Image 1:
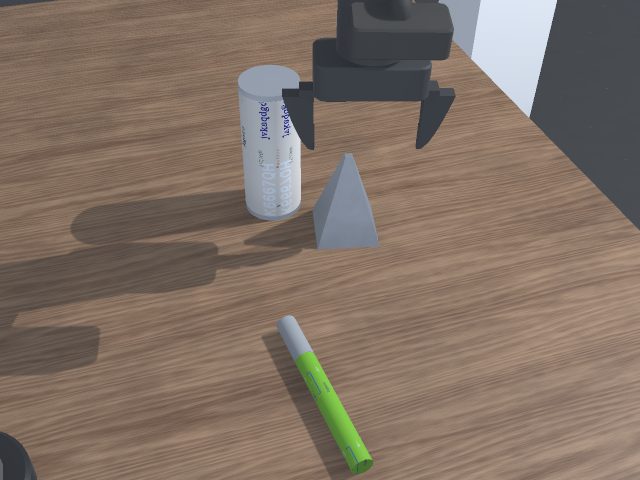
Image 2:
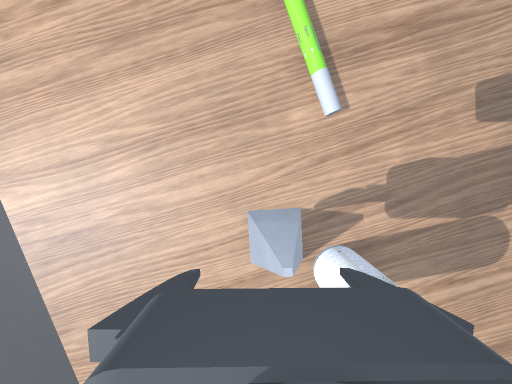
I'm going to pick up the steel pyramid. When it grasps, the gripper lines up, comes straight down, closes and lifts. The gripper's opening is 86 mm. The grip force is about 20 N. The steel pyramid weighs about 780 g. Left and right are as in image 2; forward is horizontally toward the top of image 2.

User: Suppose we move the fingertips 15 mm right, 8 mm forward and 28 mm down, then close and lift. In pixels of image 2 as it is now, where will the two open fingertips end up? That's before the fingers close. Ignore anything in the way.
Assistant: (230, 244) and (345, 243)

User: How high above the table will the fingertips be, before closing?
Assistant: 67 mm

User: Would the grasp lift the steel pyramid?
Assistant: No.
